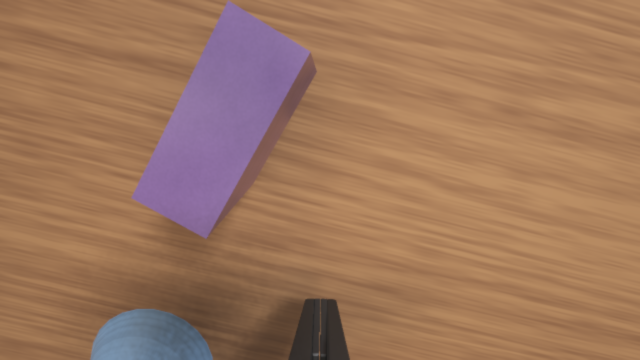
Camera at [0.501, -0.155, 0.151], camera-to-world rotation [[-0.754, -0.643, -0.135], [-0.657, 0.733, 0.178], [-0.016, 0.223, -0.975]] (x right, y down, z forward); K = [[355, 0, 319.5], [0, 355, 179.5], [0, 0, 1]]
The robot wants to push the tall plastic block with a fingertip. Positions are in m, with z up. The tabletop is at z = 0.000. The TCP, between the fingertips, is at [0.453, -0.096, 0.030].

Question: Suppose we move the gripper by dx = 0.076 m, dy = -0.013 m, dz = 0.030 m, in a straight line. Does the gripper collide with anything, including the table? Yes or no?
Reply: Yes

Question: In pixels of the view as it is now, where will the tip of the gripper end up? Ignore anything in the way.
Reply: [132, 160]

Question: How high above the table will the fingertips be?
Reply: 0.060 m

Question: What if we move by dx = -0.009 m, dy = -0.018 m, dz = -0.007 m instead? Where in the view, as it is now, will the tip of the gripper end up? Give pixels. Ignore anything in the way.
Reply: [368, 276]
